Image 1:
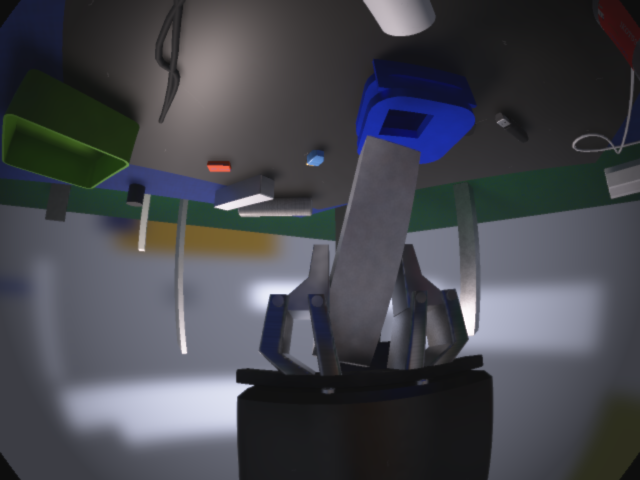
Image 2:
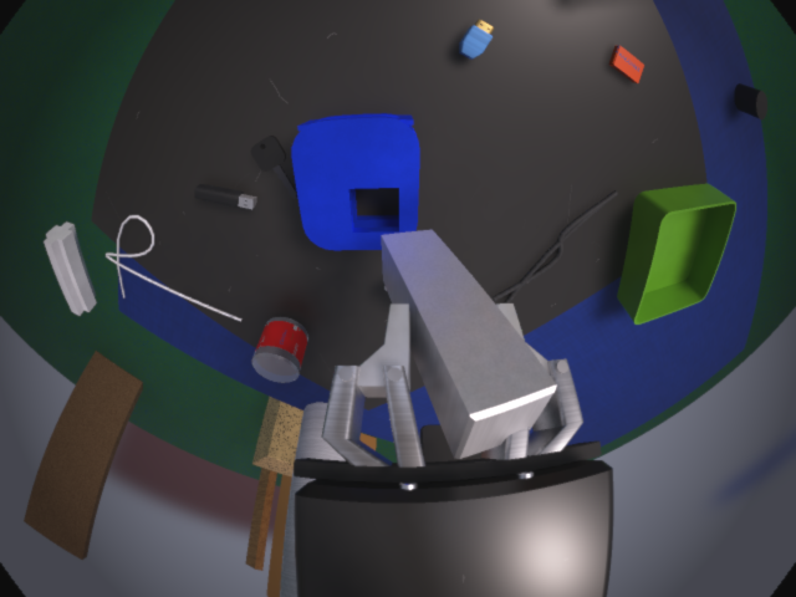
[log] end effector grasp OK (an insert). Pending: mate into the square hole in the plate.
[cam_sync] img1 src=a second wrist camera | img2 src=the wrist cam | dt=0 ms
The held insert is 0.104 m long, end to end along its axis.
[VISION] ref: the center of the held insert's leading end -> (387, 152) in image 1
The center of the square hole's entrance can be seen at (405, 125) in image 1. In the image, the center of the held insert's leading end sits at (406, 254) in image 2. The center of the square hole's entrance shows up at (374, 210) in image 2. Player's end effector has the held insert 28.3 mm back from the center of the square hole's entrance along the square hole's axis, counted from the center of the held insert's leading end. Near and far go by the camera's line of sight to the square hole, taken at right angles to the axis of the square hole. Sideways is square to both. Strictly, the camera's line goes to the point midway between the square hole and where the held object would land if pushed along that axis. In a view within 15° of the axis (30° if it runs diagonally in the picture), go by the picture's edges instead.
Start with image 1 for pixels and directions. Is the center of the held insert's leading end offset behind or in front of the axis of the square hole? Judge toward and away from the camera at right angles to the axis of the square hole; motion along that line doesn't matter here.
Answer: in front
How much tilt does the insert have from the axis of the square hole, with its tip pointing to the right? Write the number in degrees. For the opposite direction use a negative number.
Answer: +15
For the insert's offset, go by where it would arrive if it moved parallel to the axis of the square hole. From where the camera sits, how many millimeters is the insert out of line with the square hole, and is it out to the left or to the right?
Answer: 12 mm, to the left
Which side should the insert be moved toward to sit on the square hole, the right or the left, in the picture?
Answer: right
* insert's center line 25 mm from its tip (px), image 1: (379, 196)
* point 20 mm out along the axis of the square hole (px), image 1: (409, 152)
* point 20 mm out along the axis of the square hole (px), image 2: (372, 226)
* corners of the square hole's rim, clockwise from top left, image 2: (348, 188), (399, 187), (399, 232), (352, 232)
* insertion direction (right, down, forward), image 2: [0.00, -0.66, 0.75]
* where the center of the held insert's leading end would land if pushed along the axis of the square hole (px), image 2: (405, 229)
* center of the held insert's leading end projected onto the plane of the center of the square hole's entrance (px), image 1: (382, 110)
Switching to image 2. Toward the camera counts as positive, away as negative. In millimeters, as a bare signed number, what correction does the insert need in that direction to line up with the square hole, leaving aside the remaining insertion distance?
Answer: 12
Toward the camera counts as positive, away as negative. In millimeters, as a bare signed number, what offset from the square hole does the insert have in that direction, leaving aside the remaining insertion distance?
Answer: -12
